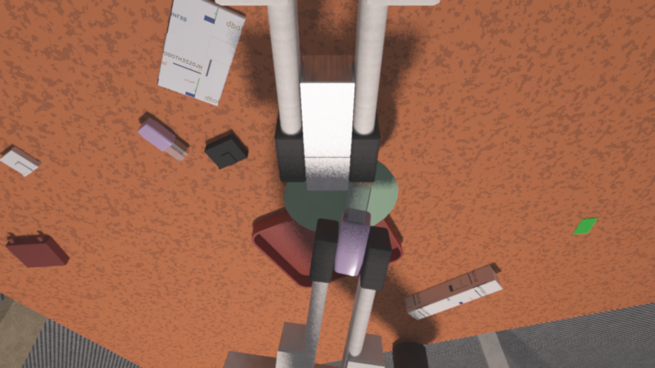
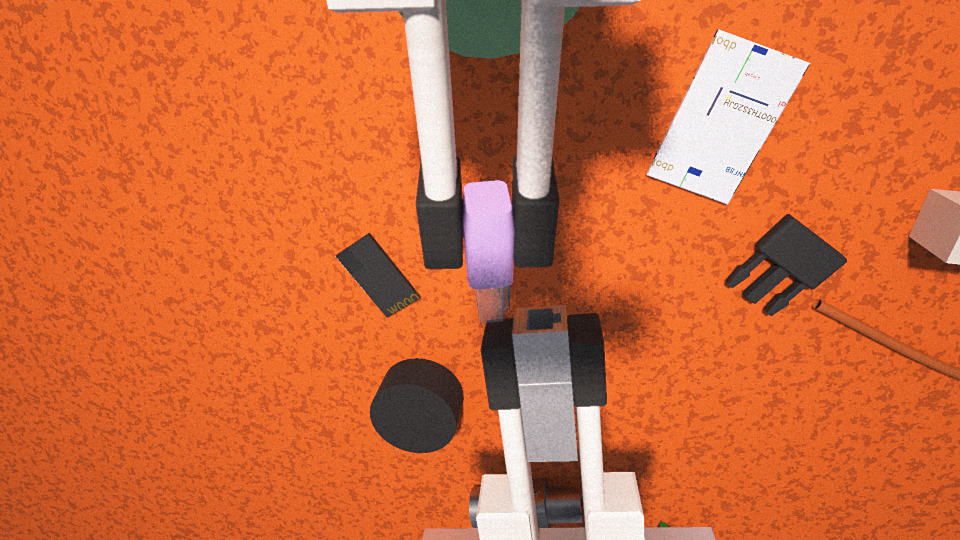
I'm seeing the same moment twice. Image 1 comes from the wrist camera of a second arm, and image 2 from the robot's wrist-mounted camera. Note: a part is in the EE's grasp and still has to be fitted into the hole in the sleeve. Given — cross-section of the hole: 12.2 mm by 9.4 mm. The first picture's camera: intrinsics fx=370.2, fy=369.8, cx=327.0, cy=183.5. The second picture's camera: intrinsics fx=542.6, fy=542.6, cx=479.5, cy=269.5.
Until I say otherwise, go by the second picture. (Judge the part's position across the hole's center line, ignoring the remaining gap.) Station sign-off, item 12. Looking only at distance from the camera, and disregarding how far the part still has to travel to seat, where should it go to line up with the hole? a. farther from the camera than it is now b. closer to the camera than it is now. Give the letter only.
b
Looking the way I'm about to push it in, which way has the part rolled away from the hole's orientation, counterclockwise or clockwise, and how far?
Counterclockwise, 10°.
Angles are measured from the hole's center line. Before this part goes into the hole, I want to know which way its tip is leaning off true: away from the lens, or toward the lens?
Away from the lens
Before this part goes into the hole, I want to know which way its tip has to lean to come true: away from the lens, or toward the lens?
Toward the lens
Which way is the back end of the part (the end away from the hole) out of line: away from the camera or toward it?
Toward it
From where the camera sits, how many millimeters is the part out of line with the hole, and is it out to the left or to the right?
13.7 mm, to the left
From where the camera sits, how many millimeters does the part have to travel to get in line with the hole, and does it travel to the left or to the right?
13.7 mm, to the right
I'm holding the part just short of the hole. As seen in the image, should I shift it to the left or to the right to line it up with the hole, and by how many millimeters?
To the right, 13.7 mm
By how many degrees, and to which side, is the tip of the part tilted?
5° to the left
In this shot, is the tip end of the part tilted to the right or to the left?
It's tilted to the left.
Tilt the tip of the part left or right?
Right
